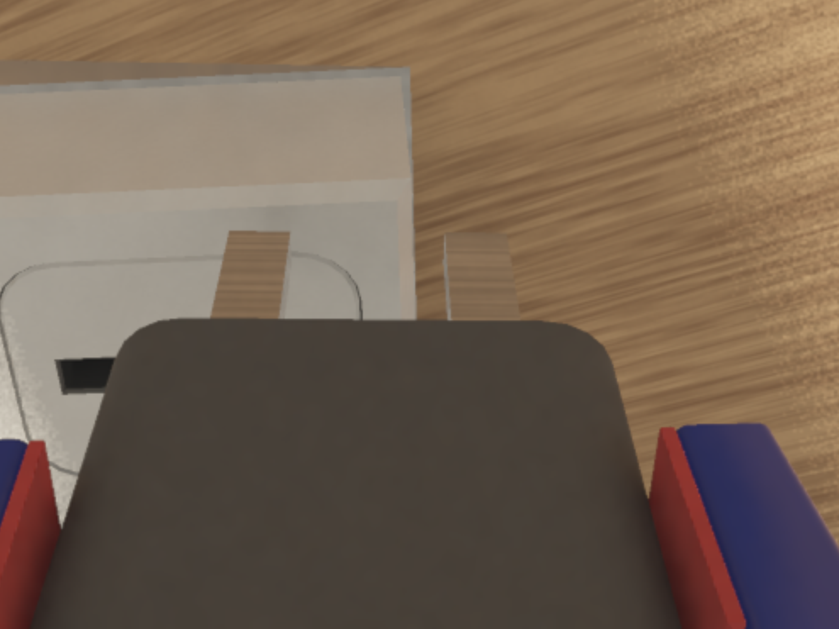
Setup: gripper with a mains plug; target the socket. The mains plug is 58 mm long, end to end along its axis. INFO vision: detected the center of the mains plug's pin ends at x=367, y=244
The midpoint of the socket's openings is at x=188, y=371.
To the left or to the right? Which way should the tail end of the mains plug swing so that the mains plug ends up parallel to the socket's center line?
Right
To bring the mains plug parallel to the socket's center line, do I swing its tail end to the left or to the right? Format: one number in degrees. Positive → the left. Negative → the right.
-2
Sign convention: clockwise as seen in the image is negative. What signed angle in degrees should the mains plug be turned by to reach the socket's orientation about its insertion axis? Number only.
2
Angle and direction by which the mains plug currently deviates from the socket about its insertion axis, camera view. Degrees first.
2° clockwise
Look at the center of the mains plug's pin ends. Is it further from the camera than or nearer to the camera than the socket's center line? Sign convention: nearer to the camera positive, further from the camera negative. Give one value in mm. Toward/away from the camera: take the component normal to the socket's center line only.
22
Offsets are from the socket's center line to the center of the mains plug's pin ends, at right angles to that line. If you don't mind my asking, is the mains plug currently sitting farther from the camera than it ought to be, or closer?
closer
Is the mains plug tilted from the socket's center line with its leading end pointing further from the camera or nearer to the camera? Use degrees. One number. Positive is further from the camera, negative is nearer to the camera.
-1
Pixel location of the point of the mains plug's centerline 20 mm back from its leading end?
x=363, y=392
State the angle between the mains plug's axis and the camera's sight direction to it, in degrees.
38
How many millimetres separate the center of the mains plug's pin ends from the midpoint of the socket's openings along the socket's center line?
3 mm
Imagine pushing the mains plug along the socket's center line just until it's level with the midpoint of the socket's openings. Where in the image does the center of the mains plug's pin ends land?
x=366, y=224
